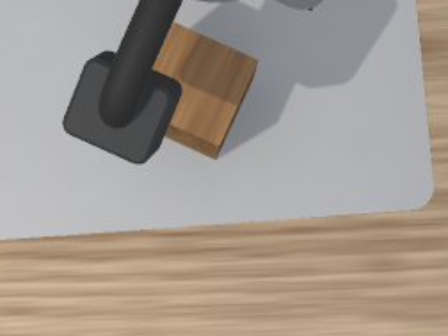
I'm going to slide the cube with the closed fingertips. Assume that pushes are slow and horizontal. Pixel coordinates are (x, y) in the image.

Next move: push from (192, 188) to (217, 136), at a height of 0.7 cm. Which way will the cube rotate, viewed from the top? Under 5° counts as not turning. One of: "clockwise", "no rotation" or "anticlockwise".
anticlockwise
